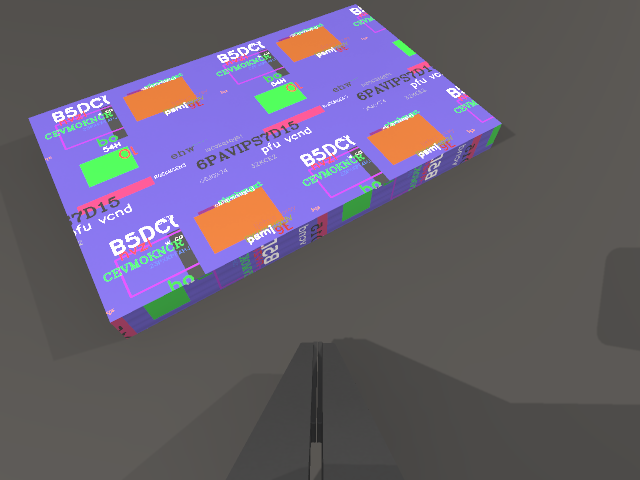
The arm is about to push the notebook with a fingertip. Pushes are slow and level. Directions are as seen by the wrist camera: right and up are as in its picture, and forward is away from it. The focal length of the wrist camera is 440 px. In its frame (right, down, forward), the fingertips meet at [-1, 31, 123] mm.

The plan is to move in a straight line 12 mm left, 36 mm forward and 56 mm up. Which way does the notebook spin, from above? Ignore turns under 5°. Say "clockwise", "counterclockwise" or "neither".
neither

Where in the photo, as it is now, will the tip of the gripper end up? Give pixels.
[284, 171]

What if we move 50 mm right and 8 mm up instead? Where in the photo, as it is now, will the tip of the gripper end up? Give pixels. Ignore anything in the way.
[494, 321]

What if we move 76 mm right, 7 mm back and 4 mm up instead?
[606, 339]

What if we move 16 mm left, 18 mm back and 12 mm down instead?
[250, 418]
